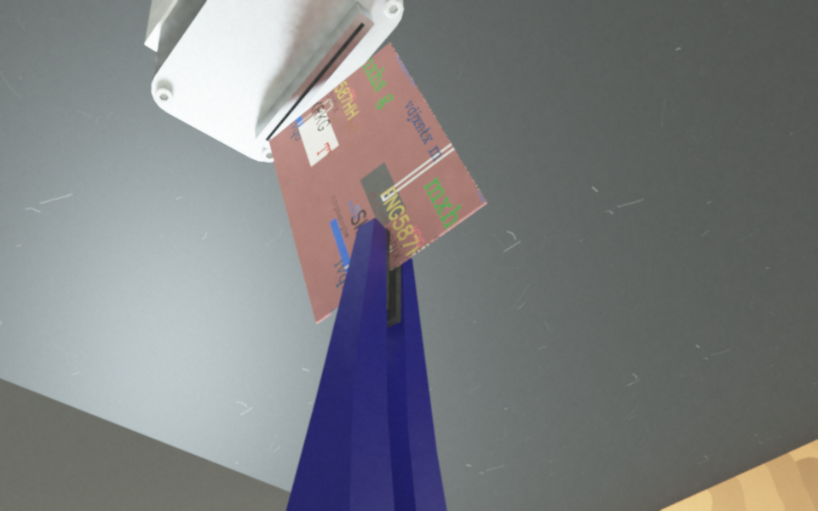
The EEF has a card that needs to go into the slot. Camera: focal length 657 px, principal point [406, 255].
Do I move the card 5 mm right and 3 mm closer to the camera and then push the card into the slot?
Not yet. That move goes the wrong way. Tilt the card's tail end 5° left, pivoting on its tip. Turn it 13° counterclockwise, as seen from its tail end. Shift the card 5 mm left and 3 mm closer to the camera. Then guide it straight in.
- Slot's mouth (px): [312, 85]
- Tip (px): [328, 93]
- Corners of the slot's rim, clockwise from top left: [359, 24], [363, 27], [269, 140], [265, 138]
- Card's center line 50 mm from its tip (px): [363, 180]
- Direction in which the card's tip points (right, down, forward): [-0.29, -0.67, 0.68]
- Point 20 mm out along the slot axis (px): [318, 117]
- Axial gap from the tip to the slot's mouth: 2 mm
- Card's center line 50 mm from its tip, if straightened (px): [348, 183]
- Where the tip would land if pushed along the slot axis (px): [327, 90]
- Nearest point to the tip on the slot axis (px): [312, 88]
